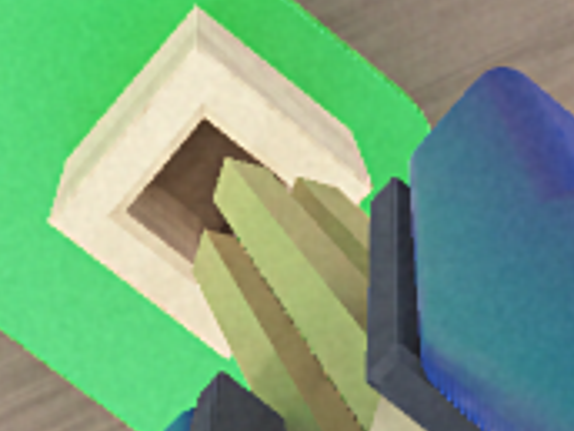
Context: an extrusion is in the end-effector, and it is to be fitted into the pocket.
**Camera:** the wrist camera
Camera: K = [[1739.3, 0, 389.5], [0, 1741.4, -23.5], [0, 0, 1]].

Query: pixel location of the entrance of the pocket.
x=212, y=205

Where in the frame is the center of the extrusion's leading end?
x=265, y=228

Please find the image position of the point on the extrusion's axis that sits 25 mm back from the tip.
x=321, y=304

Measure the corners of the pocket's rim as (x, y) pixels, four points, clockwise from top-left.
x=204, y=119, x=300, y=195, x=220, y=289, x=123, y=214

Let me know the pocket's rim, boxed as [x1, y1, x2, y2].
[123, 119, 300, 289]

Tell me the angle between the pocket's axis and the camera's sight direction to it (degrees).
15 degrees

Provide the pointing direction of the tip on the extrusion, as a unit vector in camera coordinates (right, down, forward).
[-0.23, -0.07, 0.97]

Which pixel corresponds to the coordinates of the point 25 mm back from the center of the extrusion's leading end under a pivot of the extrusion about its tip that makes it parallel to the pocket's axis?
x=280, y=327

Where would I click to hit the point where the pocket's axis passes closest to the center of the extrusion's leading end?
x=215, y=264

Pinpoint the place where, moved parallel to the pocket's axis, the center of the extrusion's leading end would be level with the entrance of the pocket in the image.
x=256, y=173

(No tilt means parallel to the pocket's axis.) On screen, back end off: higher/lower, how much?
Higher, 3°

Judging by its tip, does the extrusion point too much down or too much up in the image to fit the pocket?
down

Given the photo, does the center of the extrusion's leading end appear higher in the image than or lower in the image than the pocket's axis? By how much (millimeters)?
Higher, 3 mm

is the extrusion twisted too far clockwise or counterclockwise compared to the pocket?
counterclockwise

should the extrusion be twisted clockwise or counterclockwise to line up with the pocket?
clockwise

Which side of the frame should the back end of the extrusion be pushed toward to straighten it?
Left
